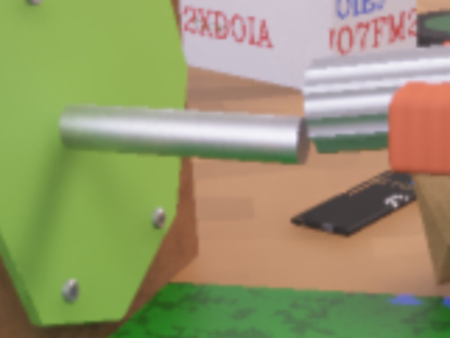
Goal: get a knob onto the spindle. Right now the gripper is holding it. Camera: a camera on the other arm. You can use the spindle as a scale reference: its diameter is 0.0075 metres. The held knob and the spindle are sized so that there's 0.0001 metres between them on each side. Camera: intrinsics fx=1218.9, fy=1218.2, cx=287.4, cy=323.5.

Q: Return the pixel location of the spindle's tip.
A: [303, 141]
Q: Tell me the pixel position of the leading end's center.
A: [319, 106]
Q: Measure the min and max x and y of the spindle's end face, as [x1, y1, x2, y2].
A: [295, 117, 310, 165]
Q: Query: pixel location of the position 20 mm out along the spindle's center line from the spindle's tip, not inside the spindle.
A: [430, 149]
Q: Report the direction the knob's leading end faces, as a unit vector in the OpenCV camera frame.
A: [-0.94, 0.01, 0.35]
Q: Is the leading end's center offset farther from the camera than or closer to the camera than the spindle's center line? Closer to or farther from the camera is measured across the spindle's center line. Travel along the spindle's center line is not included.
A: Farther
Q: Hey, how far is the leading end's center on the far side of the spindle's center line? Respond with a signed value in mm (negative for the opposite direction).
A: +3.8
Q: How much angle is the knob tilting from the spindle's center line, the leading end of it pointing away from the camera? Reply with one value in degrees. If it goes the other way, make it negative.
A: +1.6
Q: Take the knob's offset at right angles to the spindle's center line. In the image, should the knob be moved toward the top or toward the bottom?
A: Bottom
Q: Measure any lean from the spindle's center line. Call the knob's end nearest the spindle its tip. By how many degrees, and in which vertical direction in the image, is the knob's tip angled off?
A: 7.0° down
